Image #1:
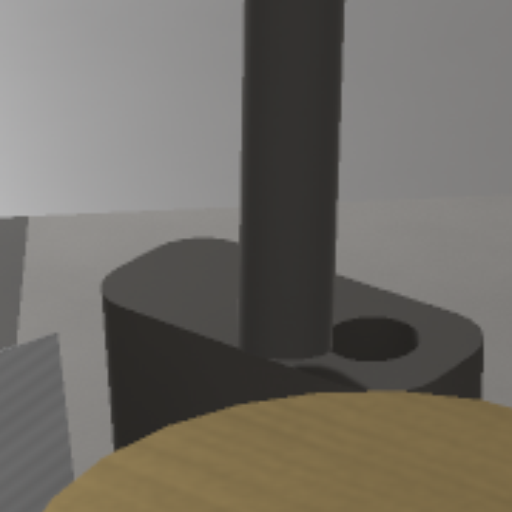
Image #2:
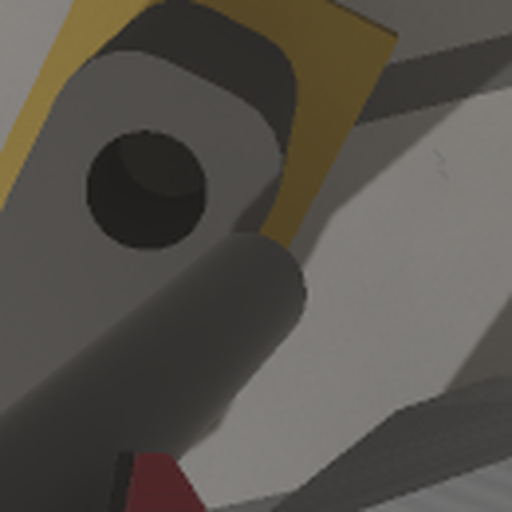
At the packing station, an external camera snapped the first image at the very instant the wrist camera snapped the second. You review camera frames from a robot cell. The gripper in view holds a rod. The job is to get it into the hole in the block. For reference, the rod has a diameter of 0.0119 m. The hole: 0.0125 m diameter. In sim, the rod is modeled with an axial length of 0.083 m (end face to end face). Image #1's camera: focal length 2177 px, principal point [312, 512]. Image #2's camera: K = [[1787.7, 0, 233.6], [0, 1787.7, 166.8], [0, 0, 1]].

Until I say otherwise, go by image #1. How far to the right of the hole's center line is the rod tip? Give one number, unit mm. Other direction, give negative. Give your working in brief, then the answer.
Tip at [285, 345], hole at [371, 338]
Gap along the axis ≈ 3.8 mm
Pushed straight in, it lands at [285, 372]
Its miss has a component of 86.6 px to the left
Scale that way ≈ 7.83 px/mm
Offset = 86.6 / 7.83 = 11.1 mm
So: -11.1
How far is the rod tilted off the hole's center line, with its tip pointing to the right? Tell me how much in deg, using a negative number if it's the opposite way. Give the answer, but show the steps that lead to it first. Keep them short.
Tip at [285, 345]
30 mm back along its center line: [291, 105]
If it were straight, that would be at [279, 119]
The difference has a component of 11.9 px to the right
At about 8.41 px/mm, that's 11.9 / 8.41 = 1.4 mm
Its tail end leans asin(1.4 / 30) = 3° that way, so its tip points to the left
So: -3
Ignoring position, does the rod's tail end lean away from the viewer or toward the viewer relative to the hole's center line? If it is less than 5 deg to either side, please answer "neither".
away
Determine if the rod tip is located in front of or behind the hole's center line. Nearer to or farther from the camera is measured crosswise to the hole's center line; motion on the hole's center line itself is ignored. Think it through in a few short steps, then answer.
Image #1: tip at [285, 345], hole at [371, 338]
Image #2: tip at [248, 290], hole at [146, 191]
Let g be the gap along the axis, d the offset away from image #1's camera, and s the offset to the right in image #1
s ≈ -11.1 mm
In image #1 it looks -0.8 mm out along the axis: 0.88 g + 0.47 d + 0.01 s = -0.8
In image #2 it looks 13.7 mm across the axis (right is positive): -0.77 d - 0.64 s = 13.7
Solving: g = 3.8 mm, d = -8.6 mm
So: in front
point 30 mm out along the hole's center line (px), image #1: [371, 120]
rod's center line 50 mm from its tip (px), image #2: [76, 454]
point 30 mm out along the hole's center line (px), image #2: [106, 263]
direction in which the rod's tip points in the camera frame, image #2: [0.26, -0.17, 0.95]
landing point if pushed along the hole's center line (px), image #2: [250, 281]
